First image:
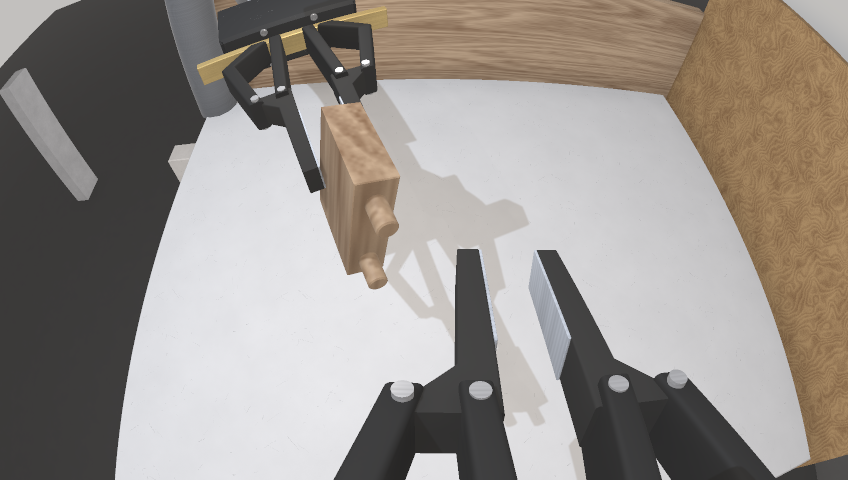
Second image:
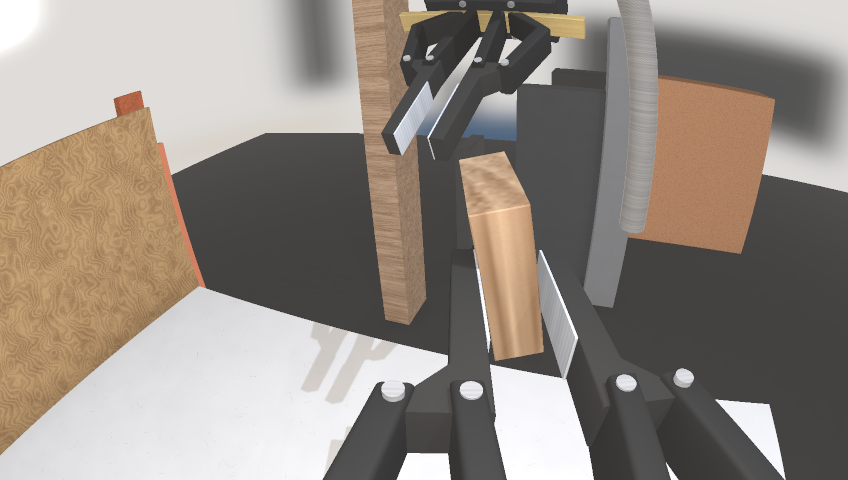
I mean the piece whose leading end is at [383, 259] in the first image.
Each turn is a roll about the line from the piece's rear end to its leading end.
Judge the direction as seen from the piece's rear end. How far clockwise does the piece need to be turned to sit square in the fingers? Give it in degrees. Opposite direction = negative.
13.1
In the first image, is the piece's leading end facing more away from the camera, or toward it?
toward
